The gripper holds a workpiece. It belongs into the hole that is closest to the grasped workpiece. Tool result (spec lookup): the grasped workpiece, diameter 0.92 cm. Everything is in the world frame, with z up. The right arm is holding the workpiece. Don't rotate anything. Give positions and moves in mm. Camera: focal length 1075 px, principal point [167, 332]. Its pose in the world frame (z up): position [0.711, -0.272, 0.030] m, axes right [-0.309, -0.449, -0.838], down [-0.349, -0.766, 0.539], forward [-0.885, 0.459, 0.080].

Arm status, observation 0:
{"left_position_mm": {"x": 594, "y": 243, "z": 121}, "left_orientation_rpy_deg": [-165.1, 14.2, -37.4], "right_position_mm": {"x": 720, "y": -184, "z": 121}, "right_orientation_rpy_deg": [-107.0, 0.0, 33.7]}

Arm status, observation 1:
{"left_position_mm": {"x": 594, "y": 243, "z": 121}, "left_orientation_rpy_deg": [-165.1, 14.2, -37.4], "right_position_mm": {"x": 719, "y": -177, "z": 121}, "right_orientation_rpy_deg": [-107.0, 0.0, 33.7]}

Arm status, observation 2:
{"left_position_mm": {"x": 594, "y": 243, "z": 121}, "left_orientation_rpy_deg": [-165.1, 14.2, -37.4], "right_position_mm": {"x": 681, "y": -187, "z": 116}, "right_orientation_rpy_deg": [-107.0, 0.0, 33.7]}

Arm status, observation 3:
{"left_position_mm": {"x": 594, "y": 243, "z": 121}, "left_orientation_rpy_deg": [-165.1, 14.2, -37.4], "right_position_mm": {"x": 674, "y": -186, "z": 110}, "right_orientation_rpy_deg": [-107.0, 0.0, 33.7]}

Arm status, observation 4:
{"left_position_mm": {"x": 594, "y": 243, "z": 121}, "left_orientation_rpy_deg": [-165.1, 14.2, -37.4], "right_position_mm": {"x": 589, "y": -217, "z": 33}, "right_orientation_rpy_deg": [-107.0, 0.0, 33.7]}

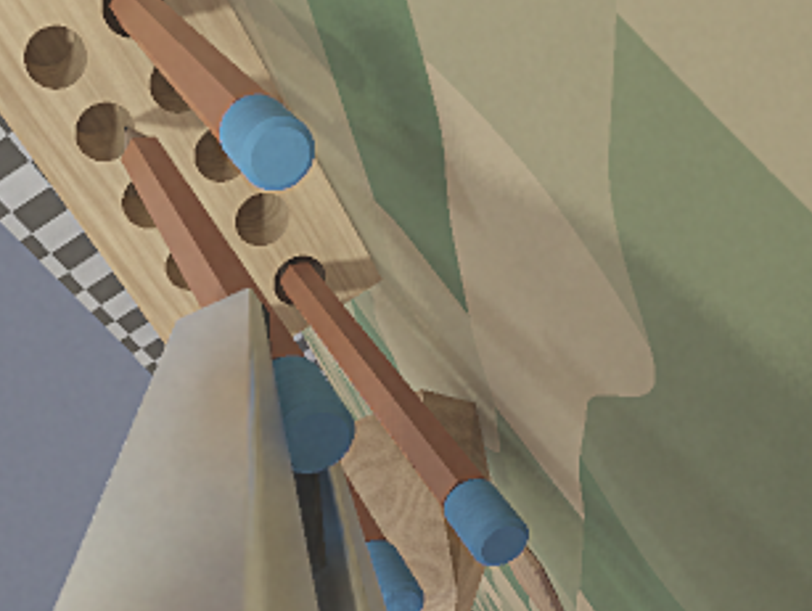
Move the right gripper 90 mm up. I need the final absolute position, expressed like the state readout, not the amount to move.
{"x": 589, "y": -217, "z": 123}
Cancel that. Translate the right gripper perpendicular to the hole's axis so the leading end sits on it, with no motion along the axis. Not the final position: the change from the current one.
{"x": 0, "y": 0, "z": 4}
